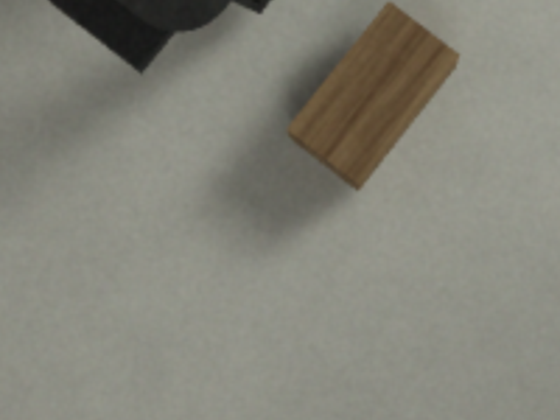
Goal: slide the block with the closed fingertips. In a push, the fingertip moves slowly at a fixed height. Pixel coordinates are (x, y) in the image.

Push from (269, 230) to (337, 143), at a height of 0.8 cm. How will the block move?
It slides along with almost no turn.
